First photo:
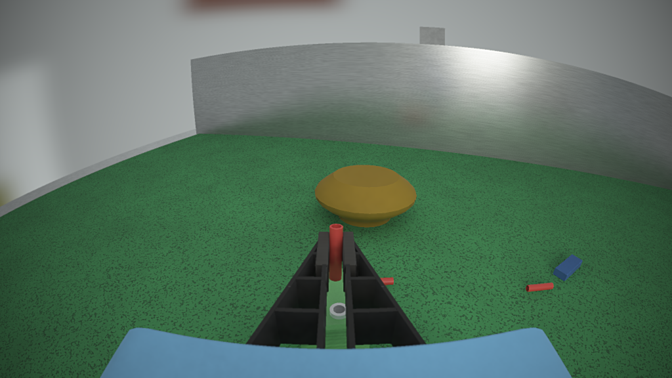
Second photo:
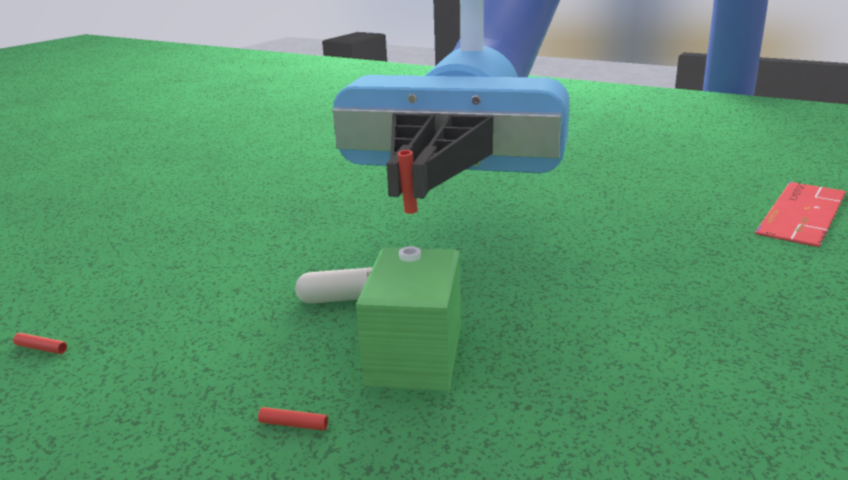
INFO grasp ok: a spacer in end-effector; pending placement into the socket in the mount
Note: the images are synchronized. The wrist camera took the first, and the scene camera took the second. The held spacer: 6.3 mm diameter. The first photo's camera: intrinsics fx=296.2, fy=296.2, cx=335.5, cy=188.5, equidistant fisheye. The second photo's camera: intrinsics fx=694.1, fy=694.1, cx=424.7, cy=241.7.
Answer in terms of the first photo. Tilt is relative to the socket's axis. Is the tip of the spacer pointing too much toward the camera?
Yes
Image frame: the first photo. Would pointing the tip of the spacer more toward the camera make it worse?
Yes
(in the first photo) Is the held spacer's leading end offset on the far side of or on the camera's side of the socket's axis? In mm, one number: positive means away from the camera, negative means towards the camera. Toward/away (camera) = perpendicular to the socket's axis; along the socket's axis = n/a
1.3
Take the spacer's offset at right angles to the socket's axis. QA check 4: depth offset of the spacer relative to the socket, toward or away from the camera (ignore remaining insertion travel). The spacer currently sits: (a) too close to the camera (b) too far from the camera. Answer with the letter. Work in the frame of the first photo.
b
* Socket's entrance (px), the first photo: [339, 309]
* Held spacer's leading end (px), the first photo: [335, 278]
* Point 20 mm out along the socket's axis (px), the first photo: [339, 281]
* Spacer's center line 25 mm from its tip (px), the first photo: [336, 232]
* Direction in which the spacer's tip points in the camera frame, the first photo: [-0.02, 0.96, 0.27]
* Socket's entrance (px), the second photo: [409, 251]
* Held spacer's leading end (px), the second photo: [411, 210]
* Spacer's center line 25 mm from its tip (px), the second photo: [405, 160]
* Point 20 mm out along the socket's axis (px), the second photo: [407, 211]
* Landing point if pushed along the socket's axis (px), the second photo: [413, 252]
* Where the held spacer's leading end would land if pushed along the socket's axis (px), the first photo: [335, 307]
